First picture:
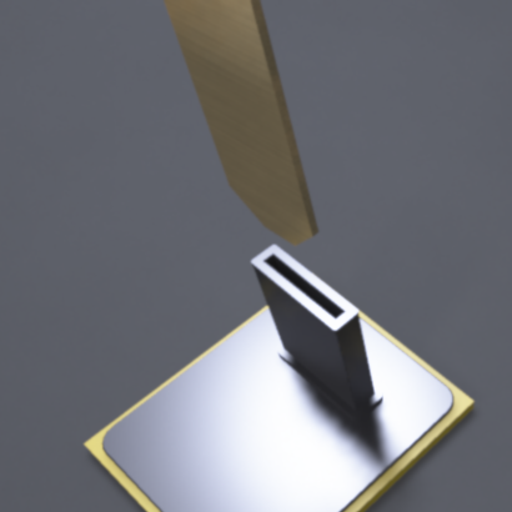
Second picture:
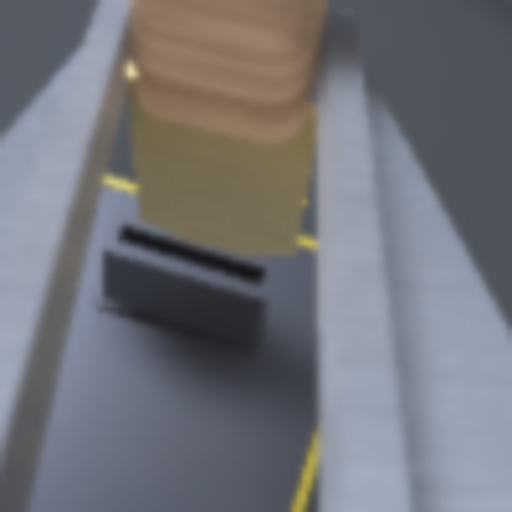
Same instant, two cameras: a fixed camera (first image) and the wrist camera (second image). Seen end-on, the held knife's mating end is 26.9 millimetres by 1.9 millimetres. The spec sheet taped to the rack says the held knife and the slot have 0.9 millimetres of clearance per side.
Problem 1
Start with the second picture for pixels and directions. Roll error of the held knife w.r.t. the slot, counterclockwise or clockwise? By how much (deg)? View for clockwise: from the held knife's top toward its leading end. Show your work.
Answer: Across its leading end, its midline runs from [189, 240] to [246, 253]
Matched to the slot, that would run from [189, 238] to [245, 254]
So it's rolled about 3° counterclockwise
=> 3° counterclockwise

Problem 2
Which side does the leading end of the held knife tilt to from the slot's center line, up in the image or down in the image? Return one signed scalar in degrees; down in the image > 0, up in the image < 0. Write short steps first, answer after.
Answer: Leading end at [217, 246]
50 mm back along its center line: [222, 136]
If it were straight, that would be at [241, 154]
The difference has a component of 18.1 px up in the image
At about 6.61 px/mm, that's 18.1 / 6.61 = 2.7 mm
Its top leans asin(2.7 / 50) = 3° that way, so its leading end points down in the image
=> 3

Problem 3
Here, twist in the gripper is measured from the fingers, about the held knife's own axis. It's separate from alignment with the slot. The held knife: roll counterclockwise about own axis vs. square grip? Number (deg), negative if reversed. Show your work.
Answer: Across its leading end, its midline runs from [189, 240] to [246, 253]
Square in the fingers, that would run from [188, 244] to [246, 249]
So it's rolled about 9° clockwise
=> -9

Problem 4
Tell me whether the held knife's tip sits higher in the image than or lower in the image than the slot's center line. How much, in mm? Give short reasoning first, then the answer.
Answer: Leading end at [217, 246], slot at [191, 255]
Gap along the axis ≈ 25.9 mm
Pushed straight in, it lands at [208, 282]
Its miss has a component of 27.3 px down in the image
Scale that way ≈ 5.13 px/mm
Offset = 27.3 / 5.13 = 5.3 mm
=> 5.3 mm lower

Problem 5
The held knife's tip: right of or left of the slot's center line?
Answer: Right

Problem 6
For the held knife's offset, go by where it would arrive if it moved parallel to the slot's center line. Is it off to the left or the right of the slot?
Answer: right

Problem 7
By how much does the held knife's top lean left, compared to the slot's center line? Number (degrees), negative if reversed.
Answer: 3
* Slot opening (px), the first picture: [303, 285]
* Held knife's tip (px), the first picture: [281, 235]
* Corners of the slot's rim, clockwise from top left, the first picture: [262, 260], [273, 253], [346, 311], [335, 320]
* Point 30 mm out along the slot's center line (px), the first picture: [279, 202]
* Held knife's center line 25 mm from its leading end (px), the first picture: [253, 144]
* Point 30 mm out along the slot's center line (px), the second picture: [201, 209]
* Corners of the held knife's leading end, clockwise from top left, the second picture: [189, 237], [246, 250], [245, 255], [188, 242]
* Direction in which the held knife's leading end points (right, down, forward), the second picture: [-0.06, 0.42, 0.90]
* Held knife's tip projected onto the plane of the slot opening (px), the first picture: [302, 304]

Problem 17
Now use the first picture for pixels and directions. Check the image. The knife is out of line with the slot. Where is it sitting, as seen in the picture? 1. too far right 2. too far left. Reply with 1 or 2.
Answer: 2

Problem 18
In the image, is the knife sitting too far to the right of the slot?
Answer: No
